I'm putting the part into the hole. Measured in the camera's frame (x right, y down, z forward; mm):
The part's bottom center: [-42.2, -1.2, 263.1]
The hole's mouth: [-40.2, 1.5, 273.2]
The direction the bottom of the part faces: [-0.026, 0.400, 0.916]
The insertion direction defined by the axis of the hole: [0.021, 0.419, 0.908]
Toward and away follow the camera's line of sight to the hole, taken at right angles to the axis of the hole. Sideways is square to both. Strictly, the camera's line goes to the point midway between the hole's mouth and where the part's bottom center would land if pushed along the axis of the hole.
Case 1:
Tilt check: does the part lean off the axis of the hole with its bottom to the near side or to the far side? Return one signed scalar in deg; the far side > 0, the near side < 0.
2

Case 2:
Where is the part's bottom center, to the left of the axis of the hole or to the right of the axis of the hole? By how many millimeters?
left, 2.3 mm

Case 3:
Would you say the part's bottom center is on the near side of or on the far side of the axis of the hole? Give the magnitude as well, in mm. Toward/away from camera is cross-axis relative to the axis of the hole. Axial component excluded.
near side, 1.0 mm

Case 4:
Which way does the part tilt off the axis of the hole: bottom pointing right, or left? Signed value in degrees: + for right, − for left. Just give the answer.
-2
